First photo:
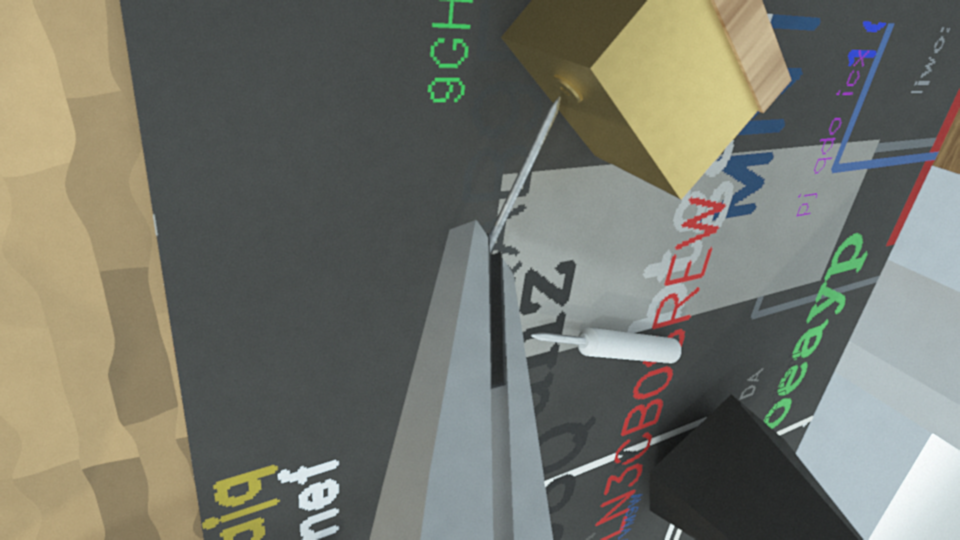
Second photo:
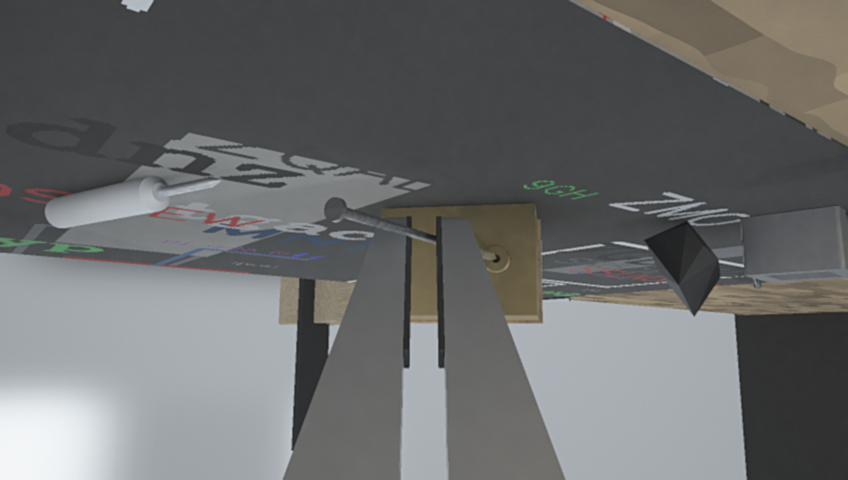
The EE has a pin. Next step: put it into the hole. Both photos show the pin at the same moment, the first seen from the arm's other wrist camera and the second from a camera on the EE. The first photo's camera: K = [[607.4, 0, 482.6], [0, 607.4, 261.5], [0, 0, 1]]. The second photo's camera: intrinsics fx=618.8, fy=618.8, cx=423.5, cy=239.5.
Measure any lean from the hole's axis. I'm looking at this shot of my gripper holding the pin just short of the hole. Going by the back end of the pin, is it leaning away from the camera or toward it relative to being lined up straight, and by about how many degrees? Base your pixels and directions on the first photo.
Away from the camera, 11°
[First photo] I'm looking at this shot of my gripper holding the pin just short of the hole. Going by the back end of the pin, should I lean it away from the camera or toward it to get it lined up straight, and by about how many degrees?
Toward the camera, 11°
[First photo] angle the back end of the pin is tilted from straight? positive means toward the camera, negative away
-11°
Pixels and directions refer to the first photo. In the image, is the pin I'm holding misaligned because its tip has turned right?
No
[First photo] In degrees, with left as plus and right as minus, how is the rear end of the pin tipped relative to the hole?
-15°
